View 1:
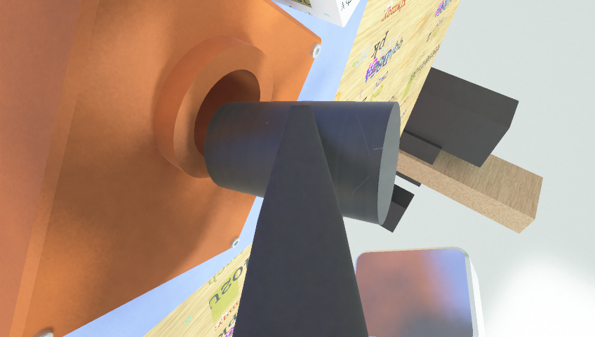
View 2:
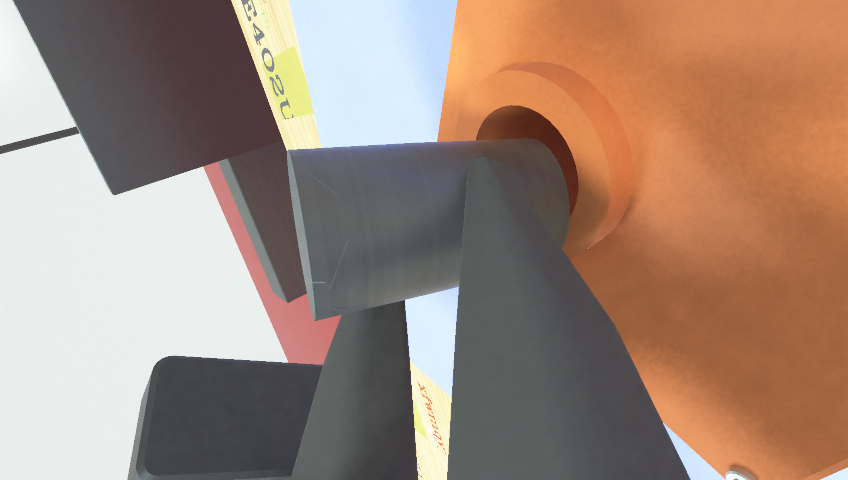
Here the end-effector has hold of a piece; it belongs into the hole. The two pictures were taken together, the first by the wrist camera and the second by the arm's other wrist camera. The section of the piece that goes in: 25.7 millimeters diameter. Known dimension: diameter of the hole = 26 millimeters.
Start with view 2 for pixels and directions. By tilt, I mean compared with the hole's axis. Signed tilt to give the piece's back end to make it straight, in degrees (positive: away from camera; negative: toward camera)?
-11°
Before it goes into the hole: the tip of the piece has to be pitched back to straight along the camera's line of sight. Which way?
Away from the lens
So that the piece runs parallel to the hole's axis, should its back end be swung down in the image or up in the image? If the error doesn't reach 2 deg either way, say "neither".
down
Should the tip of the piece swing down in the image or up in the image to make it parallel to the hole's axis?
up
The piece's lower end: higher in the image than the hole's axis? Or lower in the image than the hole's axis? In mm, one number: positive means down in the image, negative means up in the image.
+6
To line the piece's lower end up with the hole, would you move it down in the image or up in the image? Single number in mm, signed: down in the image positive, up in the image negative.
-6
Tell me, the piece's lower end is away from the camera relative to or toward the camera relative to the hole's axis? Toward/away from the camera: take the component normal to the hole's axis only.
toward
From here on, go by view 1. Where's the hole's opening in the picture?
(230, 116)
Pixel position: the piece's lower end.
(232, 145)
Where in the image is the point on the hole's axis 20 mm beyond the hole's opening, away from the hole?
(290, 149)
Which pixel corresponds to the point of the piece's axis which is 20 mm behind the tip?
(300, 153)
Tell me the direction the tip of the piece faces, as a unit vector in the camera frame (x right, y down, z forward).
[-0.91, -0.13, 0.39]
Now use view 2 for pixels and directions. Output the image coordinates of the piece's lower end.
(531, 202)
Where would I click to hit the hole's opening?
(521, 172)
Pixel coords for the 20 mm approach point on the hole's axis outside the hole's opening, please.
(444, 210)
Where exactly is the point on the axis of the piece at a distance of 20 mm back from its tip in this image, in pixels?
(429, 217)
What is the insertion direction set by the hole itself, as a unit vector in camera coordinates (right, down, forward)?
[0.77, -0.40, 0.49]
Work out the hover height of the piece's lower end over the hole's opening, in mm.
4 mm
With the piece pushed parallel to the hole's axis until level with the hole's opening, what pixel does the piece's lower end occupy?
(546, 194)
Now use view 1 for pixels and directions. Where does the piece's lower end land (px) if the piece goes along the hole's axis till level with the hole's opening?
(220, 138)
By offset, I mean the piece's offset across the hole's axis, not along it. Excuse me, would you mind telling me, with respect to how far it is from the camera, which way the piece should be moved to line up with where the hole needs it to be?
Nearer the camera
